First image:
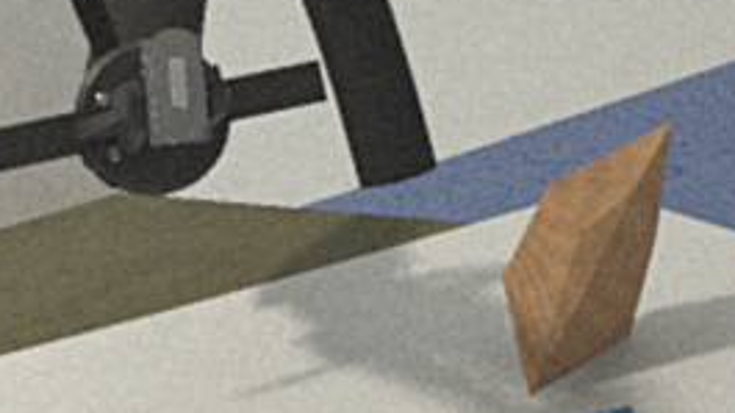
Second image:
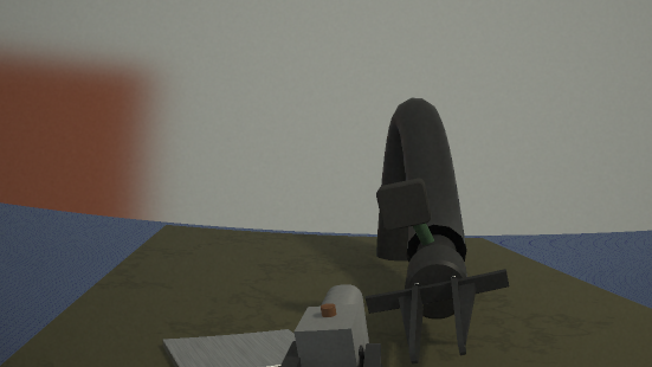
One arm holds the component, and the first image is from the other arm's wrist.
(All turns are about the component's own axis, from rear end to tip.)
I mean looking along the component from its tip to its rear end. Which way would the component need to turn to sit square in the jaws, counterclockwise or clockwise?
Counterclockwise
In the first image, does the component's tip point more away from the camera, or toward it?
Toward
